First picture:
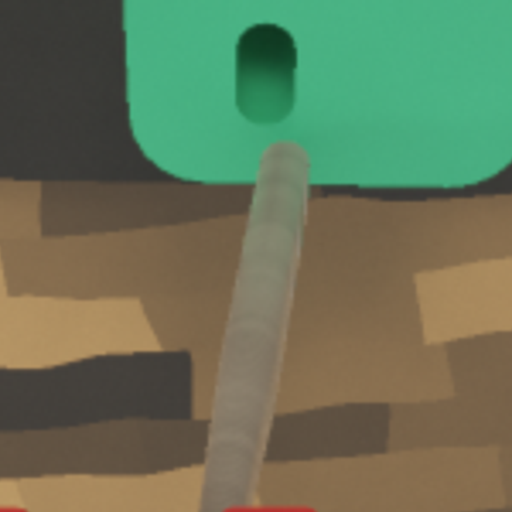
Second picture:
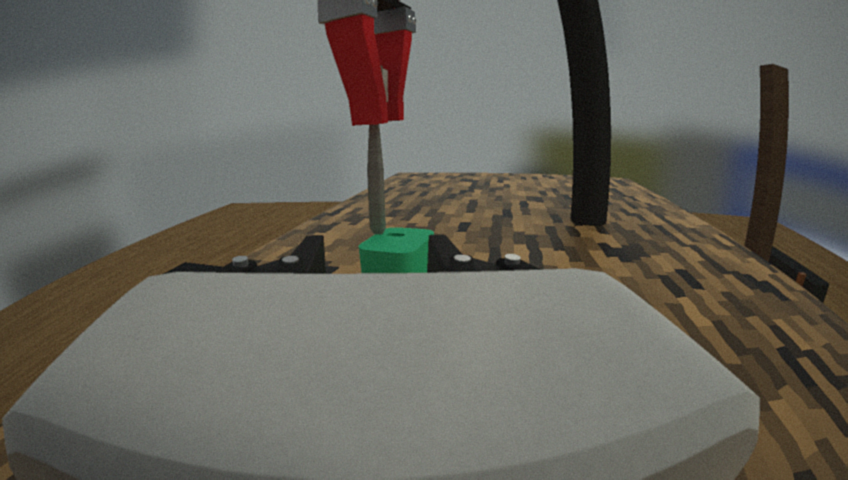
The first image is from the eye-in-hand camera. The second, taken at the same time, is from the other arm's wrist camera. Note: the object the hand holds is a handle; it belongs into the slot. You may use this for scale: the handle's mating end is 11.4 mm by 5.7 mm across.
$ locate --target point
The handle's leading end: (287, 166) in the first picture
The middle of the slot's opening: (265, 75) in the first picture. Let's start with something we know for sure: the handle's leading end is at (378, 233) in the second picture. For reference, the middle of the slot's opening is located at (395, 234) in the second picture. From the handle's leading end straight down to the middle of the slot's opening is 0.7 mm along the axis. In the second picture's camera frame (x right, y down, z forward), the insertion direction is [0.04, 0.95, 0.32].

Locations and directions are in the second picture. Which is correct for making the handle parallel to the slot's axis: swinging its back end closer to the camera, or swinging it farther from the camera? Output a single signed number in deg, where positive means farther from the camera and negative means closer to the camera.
-4

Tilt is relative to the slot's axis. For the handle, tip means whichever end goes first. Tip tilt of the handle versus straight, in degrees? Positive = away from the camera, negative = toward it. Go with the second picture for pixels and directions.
-4°
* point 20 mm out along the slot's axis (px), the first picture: (259, 169)
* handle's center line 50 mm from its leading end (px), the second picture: (374, 156)
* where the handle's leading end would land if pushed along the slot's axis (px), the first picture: (287, 163)

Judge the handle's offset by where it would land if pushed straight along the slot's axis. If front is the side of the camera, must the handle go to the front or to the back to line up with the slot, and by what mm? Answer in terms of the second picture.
To the front, 2.5 mm.

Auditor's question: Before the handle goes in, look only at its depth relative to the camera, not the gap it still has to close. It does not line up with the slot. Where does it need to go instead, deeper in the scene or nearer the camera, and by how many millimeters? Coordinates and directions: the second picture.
Nearer the camera, 2.5 mm
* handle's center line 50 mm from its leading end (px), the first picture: (236, 443)

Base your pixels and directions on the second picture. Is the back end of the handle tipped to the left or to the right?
right

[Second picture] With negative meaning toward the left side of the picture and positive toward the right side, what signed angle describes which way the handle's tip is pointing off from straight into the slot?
-2°
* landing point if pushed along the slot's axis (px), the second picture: (378, 234)

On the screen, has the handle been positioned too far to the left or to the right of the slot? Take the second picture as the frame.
It has been positioned too far to the left.
